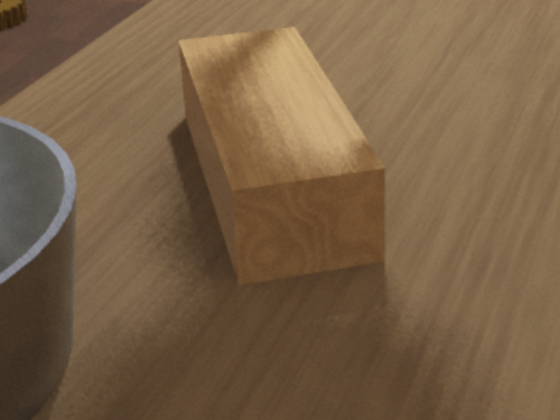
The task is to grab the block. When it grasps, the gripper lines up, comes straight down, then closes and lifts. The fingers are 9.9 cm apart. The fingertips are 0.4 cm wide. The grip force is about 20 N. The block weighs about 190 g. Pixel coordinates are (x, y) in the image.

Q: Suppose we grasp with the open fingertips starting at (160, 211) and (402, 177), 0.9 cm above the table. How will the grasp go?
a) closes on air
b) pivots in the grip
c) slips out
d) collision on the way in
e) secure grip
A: e
